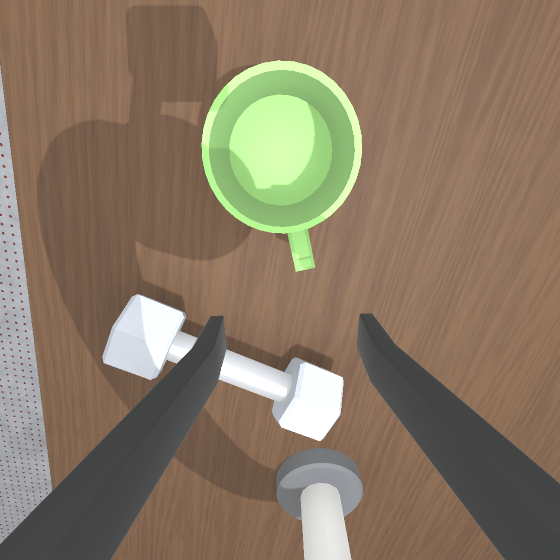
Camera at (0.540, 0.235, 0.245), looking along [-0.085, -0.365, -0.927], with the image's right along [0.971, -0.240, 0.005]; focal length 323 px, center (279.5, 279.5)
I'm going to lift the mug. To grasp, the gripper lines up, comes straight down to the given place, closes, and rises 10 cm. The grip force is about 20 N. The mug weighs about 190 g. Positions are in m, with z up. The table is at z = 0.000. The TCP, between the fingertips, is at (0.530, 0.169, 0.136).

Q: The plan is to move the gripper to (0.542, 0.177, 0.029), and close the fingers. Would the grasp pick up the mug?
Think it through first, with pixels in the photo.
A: Open fingertips: (262, 237) and (338, 236)
Their height above the table: 0.029 m
Way in: clear.
The fingers overlap it by 0.034 m from their tips.
Width at the pads: 0.013 m
Once gripped, the pads press on it head-on.
Weight: about 190 g
Center of mass: (283, 163), 0.051 m horizontally from the middle of where it's gripped
The pads can hold that.
Answer: Yes
